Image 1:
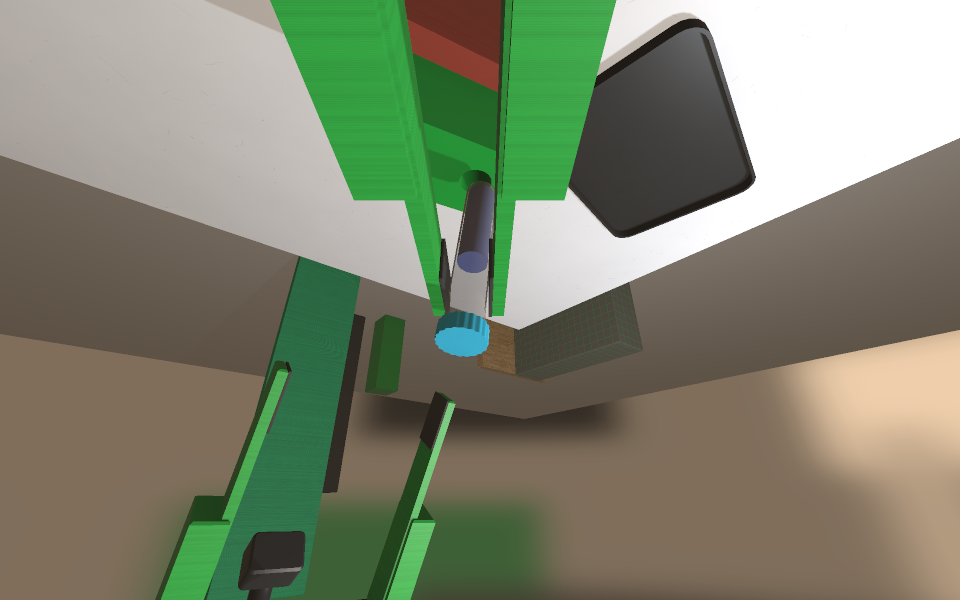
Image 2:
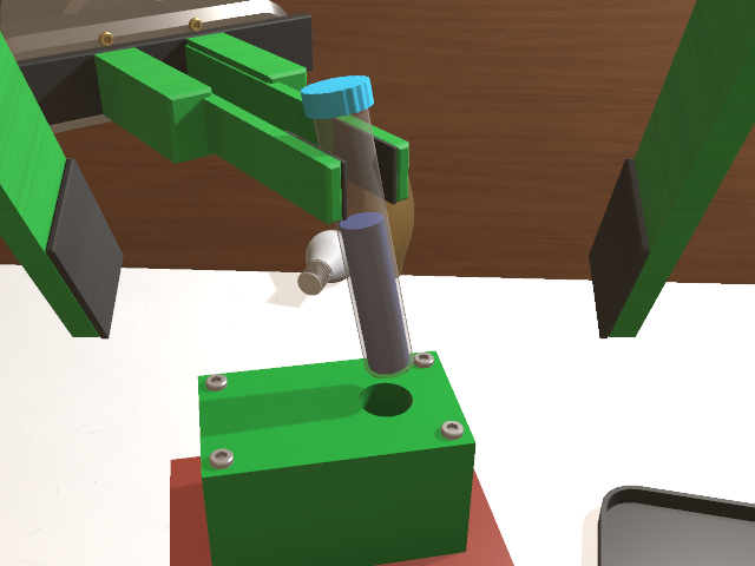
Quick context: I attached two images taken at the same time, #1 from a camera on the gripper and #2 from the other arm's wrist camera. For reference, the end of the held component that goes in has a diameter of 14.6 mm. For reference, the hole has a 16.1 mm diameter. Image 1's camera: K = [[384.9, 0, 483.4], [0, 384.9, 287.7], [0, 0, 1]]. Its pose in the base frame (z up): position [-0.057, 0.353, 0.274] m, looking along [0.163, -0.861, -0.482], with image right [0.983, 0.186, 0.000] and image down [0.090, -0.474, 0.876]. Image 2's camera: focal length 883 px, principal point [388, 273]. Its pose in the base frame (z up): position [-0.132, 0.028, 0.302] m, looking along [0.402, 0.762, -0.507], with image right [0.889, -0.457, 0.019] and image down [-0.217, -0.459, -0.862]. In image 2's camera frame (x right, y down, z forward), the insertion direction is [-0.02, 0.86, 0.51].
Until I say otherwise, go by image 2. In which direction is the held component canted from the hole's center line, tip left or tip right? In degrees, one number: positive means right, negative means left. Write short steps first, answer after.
Tip at [390, 366]
50 mm back along its center line: [359, 210]
If it were straight, that would be at [394, 216]
The difference has a component of 35.0 px left
At about 3.69 px/mm, that's 35.0 / 3.69 = 9.5 mm
Its tail end leans asin(9.5 / 50) = 11° that way, so its tip points right
Answer: 11
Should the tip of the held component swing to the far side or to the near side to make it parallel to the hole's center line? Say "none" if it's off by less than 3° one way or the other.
far side
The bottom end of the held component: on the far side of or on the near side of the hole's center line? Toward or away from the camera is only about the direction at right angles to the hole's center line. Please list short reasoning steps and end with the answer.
Image 2: tip at [390, 366], hole at [385, 399]
Image 1: tip at [481, 193], hole at [475, 182]
Let g be the gap along the axis, d the offset away from image 2's camera, and s the offset to the right in image 2
s ≈ 1.1 mm
In image 2 it looks 9.6 mm out along the axis: 0.78 g + 0.62 d = 9.6
In image 1 it looks 5.1 mm out along the axis: 0.72 g - 0.56 d + 0.42 s = 5.1
Solving: g = 9.3 mm, d = 3.7 mm
Answer: far side
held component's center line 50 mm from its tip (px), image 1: [471, 268]
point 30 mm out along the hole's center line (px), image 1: [474, 230]
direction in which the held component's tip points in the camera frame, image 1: [0.08, -0.76, 0.65]
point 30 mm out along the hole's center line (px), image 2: [387, 315]
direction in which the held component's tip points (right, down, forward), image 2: [0.17, 0.90, 0.40]
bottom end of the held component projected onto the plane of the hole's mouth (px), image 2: [389, 391]
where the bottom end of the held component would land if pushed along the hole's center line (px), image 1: [481, 178]
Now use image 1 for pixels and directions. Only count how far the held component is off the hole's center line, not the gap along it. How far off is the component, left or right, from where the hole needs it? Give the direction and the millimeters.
3.1 mm right
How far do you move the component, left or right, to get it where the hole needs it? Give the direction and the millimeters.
3.1 mm left
